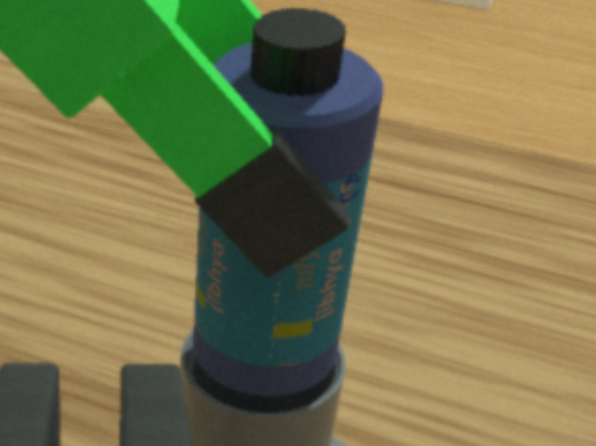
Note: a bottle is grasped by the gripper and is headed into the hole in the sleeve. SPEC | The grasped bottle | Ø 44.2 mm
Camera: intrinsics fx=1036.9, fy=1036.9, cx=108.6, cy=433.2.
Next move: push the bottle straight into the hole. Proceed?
Yes. It's lined up and straight, so guide it straight in.
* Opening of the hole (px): (262, 358)
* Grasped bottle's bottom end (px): (263, 351)
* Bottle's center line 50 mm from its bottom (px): (278, 214)
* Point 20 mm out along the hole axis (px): (268, 308)
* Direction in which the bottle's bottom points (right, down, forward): [0.02, 0.70, 0.72]
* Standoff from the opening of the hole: 3 mm
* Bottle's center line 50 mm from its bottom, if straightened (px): (279, 214)
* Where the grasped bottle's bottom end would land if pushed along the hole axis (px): (263, 358)
